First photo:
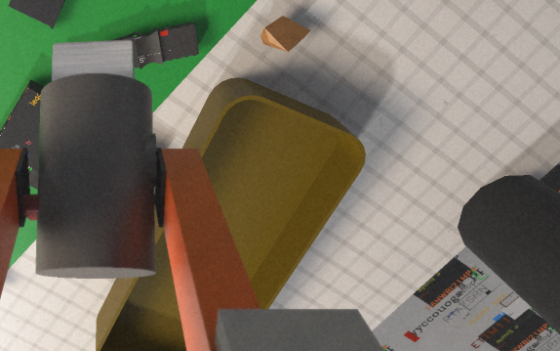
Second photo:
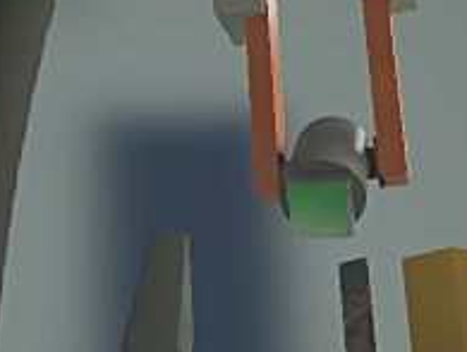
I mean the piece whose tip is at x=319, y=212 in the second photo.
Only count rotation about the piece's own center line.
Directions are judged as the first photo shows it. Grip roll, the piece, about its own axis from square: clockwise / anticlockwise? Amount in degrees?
anticlockwise, 5°
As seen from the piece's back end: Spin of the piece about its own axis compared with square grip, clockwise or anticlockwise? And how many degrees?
anticlockwise, 5°
